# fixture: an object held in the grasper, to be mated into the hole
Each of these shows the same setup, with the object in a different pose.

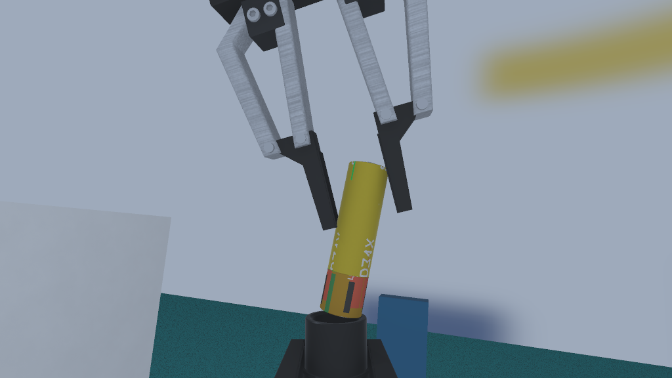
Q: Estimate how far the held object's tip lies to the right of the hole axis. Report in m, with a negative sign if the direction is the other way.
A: +0.002

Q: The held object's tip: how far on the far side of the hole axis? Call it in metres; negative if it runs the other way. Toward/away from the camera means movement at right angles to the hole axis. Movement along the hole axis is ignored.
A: +0.001

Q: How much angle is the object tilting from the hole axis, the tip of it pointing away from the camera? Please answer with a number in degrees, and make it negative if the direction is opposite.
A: +1.9

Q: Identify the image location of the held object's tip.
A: [340, 311]

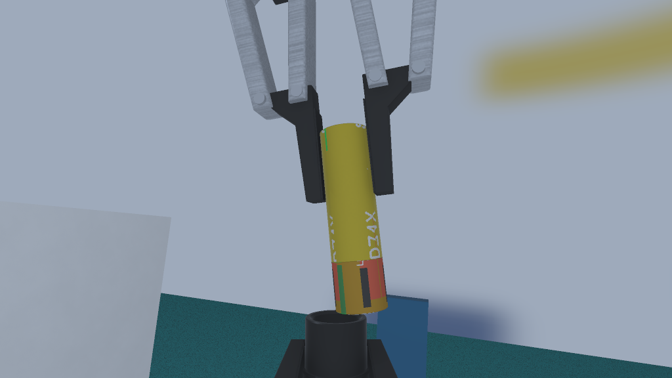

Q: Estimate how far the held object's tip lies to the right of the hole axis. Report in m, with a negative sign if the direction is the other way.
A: +0.010

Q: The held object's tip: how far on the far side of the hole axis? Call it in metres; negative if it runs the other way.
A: -0.028

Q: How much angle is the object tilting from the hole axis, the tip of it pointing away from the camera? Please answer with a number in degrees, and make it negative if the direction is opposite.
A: -0.8

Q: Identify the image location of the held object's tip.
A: [361, 309]
